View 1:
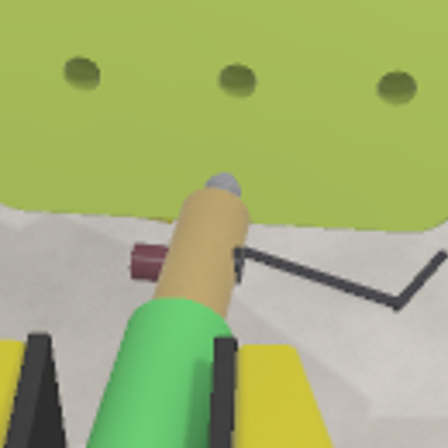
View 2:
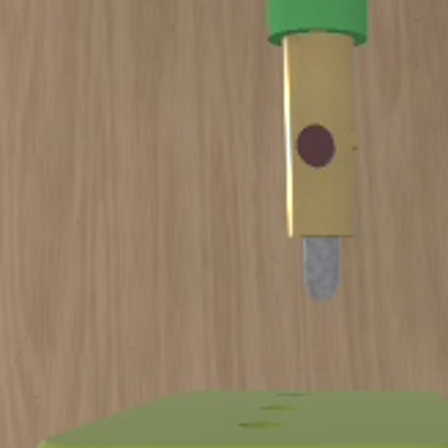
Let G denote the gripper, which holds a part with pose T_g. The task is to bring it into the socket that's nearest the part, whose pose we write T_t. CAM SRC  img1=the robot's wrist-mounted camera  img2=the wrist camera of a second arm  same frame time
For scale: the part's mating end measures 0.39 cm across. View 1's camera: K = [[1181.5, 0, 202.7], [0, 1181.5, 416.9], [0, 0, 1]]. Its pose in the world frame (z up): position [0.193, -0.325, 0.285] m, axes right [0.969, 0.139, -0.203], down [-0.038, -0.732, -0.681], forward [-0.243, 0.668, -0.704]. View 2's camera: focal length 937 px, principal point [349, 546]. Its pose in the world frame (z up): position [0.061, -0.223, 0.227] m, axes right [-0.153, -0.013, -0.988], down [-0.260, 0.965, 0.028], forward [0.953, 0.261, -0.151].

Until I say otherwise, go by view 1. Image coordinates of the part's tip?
[225, 180]
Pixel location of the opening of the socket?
[237, 81]
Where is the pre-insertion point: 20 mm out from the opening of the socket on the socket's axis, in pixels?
[218, 188]
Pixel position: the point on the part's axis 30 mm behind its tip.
[170, 375]
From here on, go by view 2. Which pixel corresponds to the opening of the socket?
[279, 407]
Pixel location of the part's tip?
[321, 298]
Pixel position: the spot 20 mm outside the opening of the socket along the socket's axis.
[275, 219]
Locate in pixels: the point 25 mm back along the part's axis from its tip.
[317, 42]
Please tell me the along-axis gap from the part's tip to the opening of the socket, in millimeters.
12 mm
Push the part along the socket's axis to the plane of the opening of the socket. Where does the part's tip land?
[323, 407]
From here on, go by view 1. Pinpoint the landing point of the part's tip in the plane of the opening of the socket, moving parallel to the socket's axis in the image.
[236, 120]
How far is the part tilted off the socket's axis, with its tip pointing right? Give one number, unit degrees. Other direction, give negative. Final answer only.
4
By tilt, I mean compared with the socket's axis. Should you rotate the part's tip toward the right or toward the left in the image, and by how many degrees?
Toward the left, 4°
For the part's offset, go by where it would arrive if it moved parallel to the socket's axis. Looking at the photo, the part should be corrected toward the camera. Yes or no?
Yes
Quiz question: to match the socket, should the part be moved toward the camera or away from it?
Toward it
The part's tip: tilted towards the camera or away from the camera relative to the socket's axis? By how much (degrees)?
towards, 1 deg
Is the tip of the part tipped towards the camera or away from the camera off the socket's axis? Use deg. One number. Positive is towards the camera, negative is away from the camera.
1
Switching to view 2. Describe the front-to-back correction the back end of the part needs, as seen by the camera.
Leaning away from the camera
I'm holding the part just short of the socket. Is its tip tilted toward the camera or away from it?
Away from the camera.
